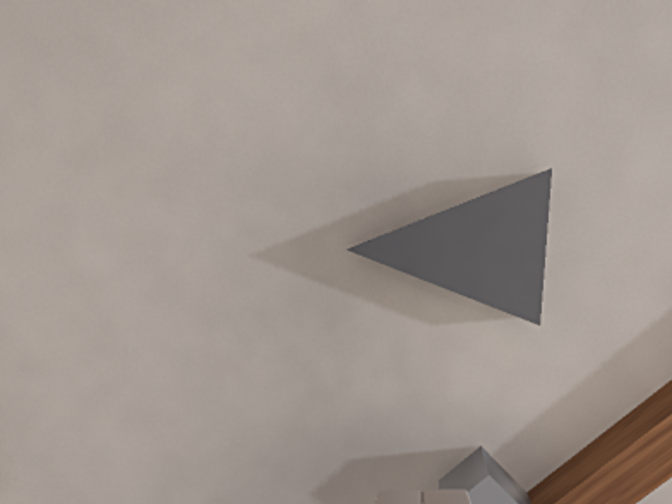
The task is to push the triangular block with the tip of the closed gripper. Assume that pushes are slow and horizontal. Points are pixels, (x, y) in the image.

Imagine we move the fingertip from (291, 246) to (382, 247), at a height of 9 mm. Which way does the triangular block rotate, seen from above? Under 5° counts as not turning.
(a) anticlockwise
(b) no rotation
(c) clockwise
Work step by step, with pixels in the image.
In the image, it goes mostly right.
The center of mass is at (476, 248).
The push's line passes through the center of mass.
Pushing right, through the center of mass, slides it with almost no turn.
Answer: b
